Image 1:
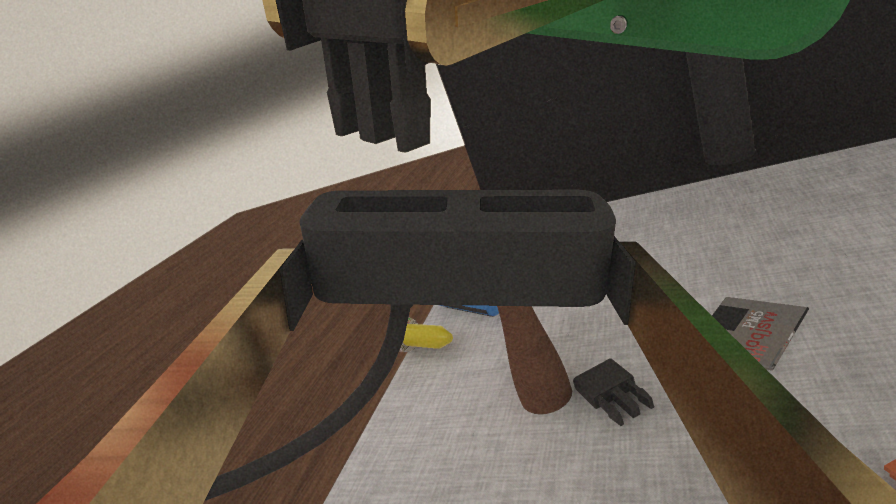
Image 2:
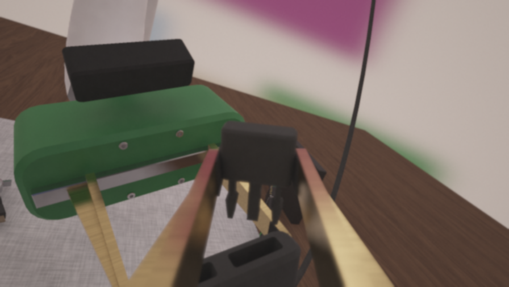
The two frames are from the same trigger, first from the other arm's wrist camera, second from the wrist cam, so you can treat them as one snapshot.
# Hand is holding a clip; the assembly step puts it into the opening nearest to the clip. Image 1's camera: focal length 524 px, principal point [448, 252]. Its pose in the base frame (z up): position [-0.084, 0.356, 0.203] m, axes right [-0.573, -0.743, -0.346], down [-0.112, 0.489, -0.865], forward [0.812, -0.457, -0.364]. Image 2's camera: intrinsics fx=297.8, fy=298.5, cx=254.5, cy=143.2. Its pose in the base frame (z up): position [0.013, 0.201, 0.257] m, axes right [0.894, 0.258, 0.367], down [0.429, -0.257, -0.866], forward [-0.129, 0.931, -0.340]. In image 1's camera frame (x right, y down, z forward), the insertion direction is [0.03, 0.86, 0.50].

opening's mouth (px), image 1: [392, 203]
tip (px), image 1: [381, 138]
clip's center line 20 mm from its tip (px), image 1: [368, 28]
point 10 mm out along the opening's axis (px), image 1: [388, 160]
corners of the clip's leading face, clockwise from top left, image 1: [334, 134], [360, 126], [431, 143], [405, 153]
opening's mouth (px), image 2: [256, 251]
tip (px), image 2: [253, 216]
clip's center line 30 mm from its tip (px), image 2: [258, 151]
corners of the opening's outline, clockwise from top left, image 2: [226, 254], [274, 235], [284, 247], [234, 268]
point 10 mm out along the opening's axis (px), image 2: [257, 233]
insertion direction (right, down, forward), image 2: [-0.04, 0.90, 0.44]
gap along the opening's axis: 15.9 mm
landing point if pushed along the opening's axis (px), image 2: [251, 244]
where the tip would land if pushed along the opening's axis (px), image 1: [388, 211]
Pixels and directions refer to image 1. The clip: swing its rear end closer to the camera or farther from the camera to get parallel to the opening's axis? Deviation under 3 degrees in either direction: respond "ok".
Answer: ok
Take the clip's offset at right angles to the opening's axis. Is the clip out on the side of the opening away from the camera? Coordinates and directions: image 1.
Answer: No
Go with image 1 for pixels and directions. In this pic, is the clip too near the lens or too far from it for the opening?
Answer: Too near
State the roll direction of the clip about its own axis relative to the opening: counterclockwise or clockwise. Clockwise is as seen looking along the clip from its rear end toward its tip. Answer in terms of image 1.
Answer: clockwise
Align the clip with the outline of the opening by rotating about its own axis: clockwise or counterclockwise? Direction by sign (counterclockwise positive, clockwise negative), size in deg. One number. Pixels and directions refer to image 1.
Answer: 37
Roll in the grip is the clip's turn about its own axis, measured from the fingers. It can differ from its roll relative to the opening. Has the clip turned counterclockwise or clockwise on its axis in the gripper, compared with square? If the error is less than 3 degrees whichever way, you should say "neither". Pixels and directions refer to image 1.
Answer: clockwise
